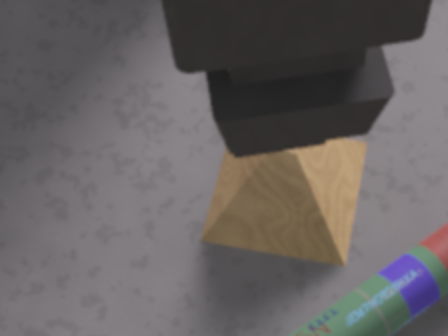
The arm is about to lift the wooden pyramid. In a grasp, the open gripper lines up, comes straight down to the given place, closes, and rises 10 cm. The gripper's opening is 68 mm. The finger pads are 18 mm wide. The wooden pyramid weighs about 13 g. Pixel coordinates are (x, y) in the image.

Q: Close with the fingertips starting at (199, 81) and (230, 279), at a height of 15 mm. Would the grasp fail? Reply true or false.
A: true
